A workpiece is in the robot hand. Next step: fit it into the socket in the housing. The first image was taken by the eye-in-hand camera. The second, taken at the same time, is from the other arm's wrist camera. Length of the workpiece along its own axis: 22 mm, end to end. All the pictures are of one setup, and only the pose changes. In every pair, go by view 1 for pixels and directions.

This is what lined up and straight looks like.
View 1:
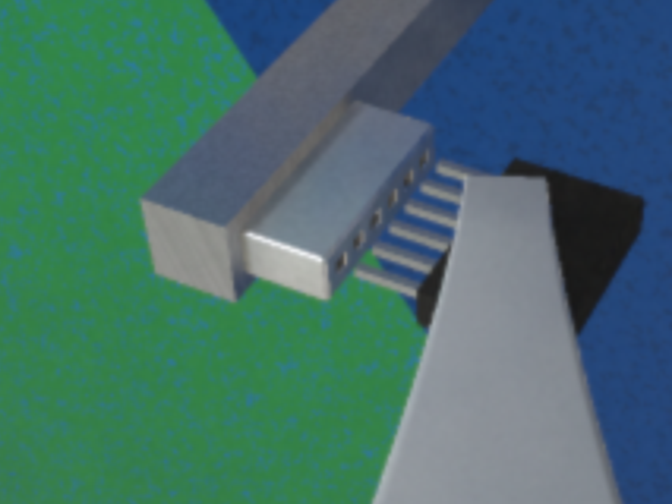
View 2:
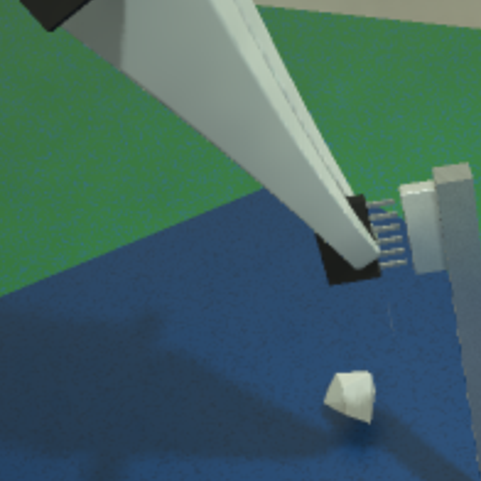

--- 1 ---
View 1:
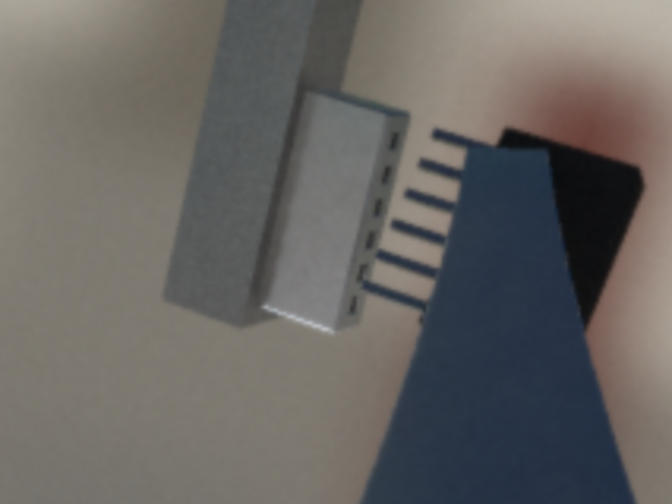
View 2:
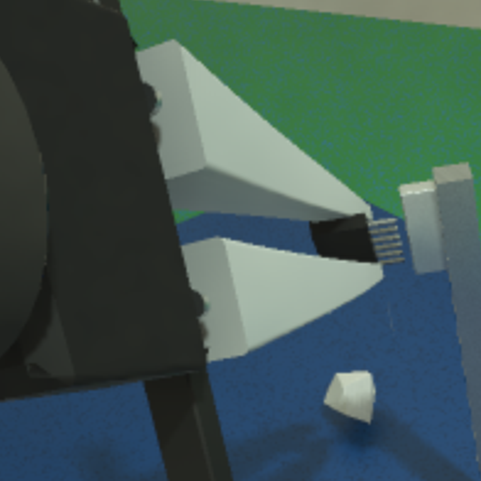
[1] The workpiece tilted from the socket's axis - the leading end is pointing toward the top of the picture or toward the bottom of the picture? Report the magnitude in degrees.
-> 0 degrees

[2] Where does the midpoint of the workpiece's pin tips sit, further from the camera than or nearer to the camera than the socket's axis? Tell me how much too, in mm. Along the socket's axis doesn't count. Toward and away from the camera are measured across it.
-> Nearer, 0.6 mm

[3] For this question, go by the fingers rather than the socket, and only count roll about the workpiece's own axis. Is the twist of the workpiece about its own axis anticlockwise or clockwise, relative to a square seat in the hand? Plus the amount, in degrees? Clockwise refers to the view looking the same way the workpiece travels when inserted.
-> Anticlockwise, 28 degrees

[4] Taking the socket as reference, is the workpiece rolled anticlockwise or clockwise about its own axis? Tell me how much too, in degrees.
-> Clockwise, 27 degrees
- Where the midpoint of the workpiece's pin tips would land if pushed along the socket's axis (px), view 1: [379, 202]

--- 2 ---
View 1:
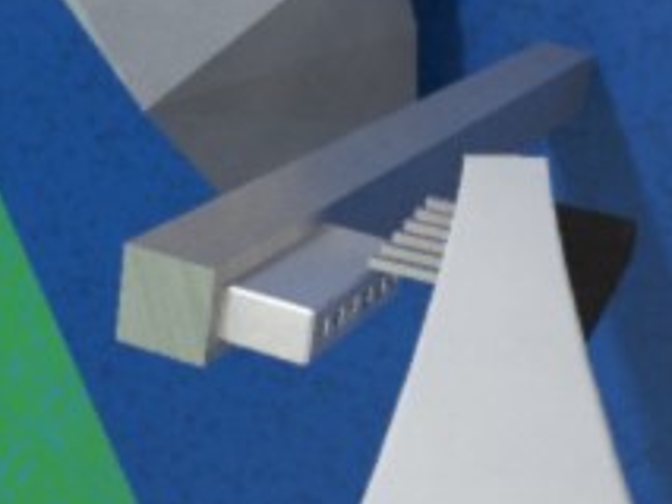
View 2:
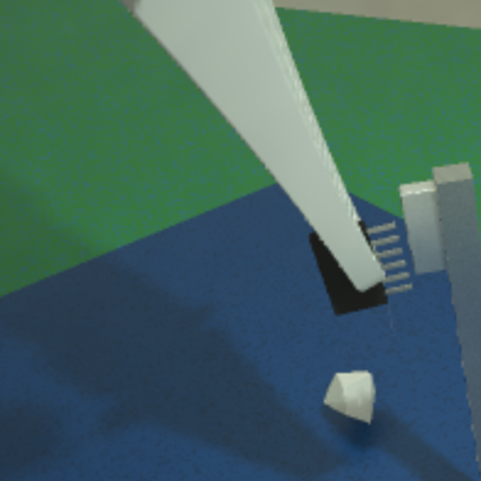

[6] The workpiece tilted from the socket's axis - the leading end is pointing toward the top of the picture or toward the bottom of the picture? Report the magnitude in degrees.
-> Down, 3 degrees

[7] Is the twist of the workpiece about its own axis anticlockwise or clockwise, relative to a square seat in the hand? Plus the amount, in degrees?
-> Clockwise, 21 degrees

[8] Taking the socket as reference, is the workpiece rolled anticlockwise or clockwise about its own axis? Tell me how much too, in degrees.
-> Anticlockwise, 4 degrees
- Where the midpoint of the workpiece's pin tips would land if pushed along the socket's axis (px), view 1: [383, 224]

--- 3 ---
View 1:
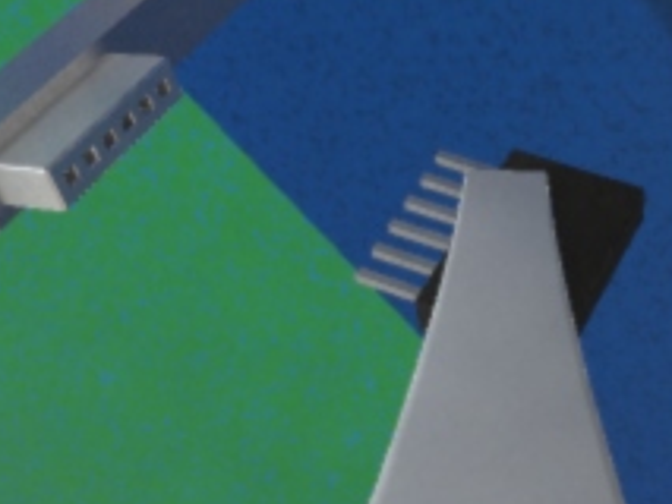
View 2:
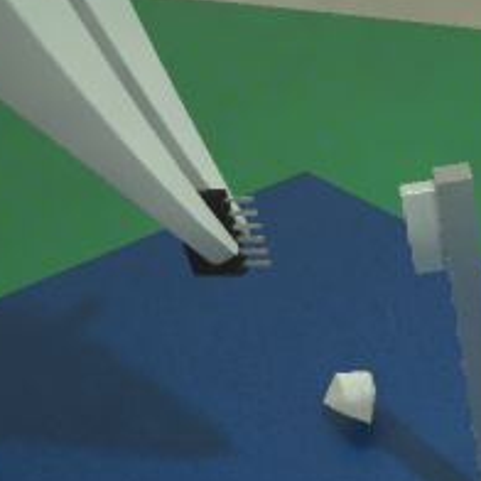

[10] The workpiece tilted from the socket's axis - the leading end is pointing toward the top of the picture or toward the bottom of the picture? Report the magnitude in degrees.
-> Up, 12 degrees

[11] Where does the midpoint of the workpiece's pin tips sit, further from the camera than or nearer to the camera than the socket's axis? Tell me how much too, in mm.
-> Nearer, 0.6 mm

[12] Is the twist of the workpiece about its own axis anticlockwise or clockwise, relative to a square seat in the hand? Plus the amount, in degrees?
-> Anticlockwise, 6 degrees

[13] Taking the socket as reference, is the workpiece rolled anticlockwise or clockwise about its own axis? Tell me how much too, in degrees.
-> Anticlockwise, 6 degrees
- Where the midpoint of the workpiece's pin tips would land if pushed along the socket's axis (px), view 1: [112, 182]

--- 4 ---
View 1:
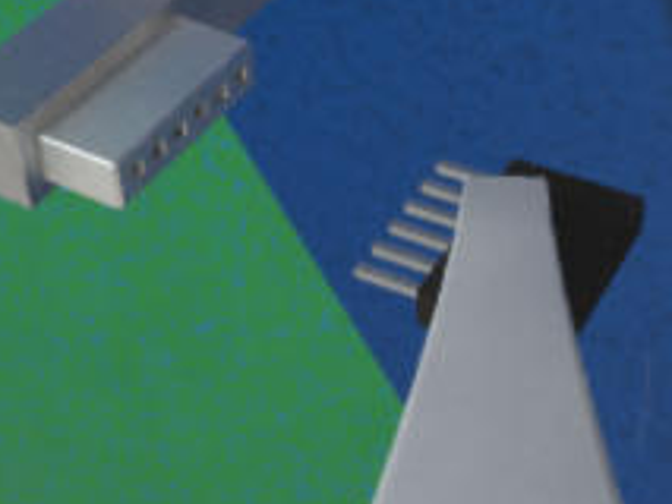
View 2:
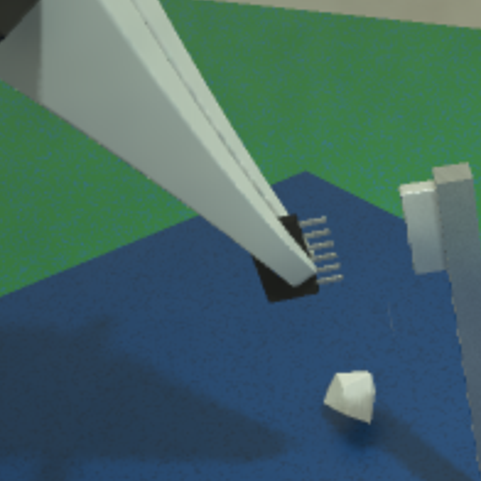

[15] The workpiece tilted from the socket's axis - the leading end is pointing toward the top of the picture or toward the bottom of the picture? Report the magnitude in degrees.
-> Down, 2 degrees

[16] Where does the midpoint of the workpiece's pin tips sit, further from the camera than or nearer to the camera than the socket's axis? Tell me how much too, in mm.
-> Further, 8.8 mm

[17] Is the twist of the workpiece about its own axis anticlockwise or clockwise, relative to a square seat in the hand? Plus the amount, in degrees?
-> 0 degrees

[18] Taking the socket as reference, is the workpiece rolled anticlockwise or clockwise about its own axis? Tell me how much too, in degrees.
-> Anticlockwise, 1 degree
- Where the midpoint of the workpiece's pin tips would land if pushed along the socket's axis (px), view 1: [226, 149]

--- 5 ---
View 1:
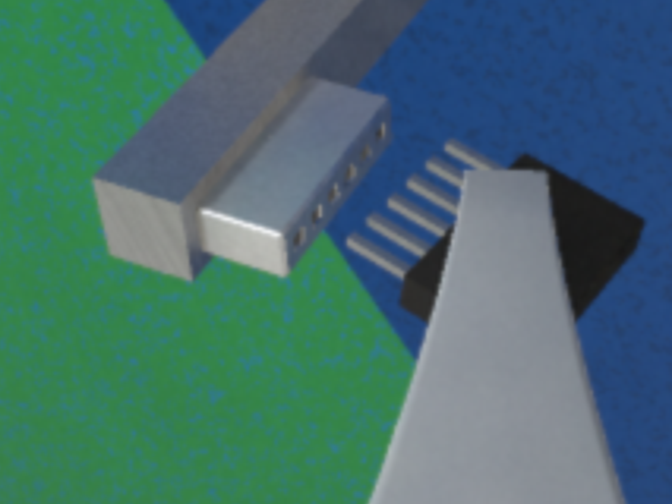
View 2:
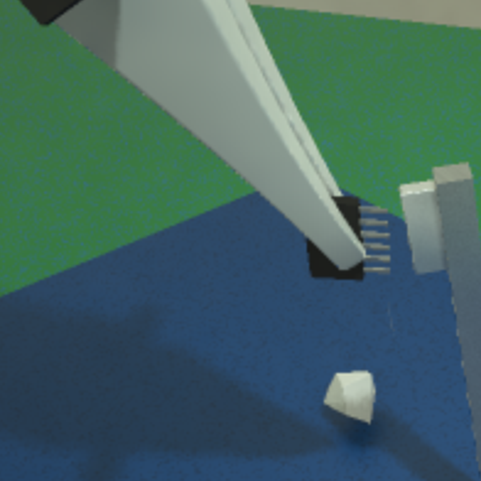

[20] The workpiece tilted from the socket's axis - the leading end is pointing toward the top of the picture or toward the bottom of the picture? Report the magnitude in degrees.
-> Up, 13 degrees

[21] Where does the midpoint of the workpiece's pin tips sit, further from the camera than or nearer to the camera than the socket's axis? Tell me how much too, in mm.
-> Further, 2.2 mm

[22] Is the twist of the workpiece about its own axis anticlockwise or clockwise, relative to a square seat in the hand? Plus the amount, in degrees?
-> Clockwise, 1 degree

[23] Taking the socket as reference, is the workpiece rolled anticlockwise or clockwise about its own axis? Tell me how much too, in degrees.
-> 0 degrees
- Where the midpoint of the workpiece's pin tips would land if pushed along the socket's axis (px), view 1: [353, 175]
